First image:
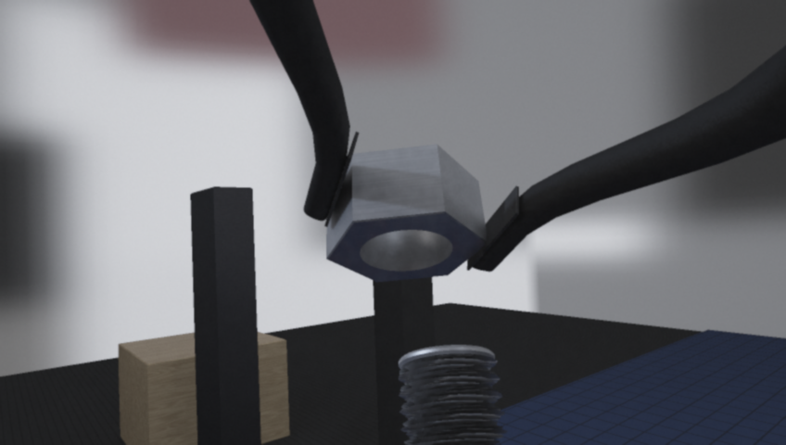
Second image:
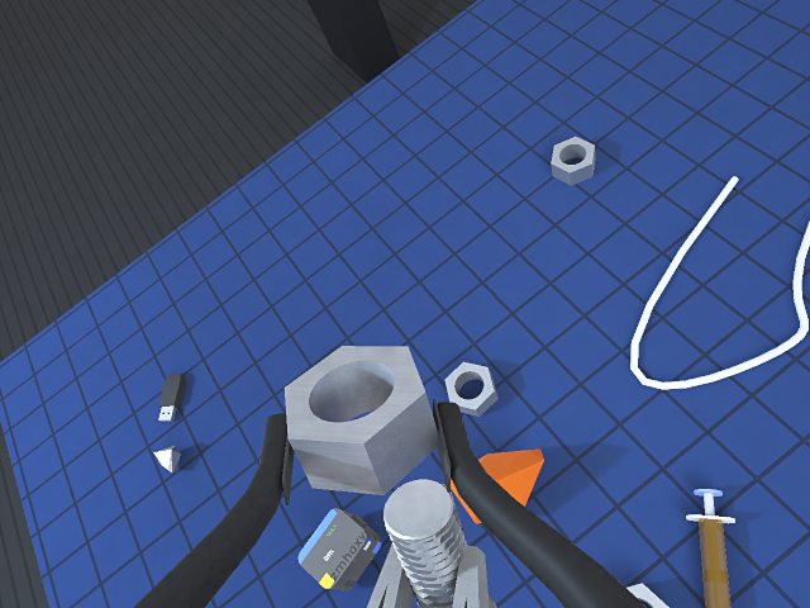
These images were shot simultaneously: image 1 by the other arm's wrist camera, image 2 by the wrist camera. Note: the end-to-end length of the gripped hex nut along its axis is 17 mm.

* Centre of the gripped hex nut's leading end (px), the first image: (406, 252)
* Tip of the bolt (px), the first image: (446, 357)
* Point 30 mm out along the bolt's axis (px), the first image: (432, 226)
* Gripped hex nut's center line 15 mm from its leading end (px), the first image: (402, 196)
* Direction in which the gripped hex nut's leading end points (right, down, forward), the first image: [0.05, 0.87, -0.49]
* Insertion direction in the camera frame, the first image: [0.05, 0.87, -0.49]
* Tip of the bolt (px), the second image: (417, 506)
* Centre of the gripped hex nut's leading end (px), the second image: (371, 440)
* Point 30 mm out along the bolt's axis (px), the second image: (388, 427)
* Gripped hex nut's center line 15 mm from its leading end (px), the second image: (354, 395)
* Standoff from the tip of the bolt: 24.5 mm
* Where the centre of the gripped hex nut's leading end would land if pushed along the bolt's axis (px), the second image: (395, 502)
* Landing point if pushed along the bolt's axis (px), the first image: (413, 360)

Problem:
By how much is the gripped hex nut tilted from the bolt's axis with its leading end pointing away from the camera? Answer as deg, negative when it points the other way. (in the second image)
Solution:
0.0

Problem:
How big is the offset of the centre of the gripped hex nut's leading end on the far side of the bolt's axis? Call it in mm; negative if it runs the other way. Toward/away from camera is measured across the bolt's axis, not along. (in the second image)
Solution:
4.1

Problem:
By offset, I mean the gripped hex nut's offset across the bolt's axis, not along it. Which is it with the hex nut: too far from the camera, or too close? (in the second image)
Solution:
Too far from the camera, 4.1 mm.

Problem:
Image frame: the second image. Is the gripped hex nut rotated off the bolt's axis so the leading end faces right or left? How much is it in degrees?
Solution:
0.0°

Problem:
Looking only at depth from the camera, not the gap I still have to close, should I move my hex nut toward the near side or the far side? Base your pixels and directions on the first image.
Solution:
Toward the near side.
